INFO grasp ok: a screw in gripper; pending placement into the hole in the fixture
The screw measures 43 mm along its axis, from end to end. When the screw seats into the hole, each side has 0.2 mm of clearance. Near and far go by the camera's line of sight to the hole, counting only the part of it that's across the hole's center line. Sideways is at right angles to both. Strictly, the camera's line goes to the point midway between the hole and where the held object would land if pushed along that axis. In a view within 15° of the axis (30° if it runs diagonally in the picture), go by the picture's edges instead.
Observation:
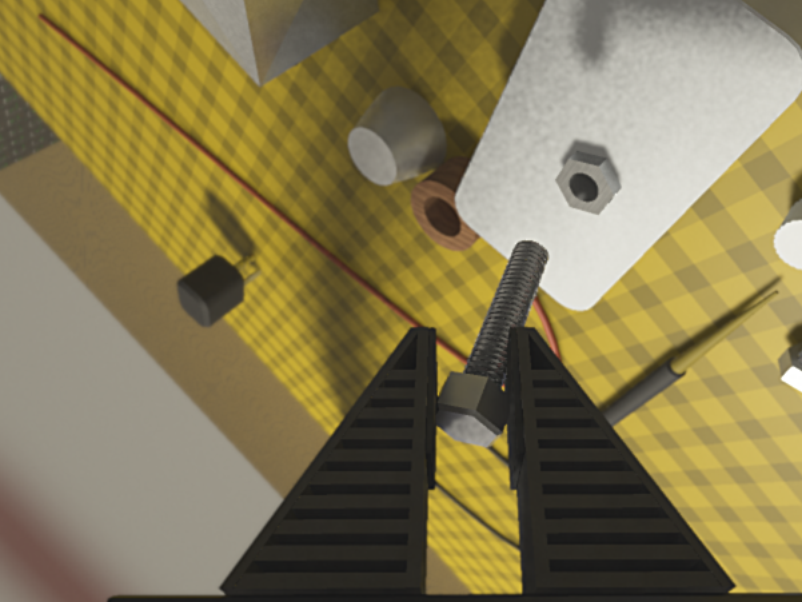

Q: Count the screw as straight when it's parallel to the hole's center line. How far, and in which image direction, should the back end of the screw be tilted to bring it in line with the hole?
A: 17° to the left
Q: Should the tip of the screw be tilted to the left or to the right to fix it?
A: The tip should be tilted to the right.
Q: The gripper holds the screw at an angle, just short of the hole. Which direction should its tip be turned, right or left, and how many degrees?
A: Right, 17 degrees
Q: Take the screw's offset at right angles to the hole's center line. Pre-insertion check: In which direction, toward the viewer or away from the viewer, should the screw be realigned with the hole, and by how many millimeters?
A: Away from the viewer, 6.0 mm
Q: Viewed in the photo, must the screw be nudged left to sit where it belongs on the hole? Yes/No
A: Yes
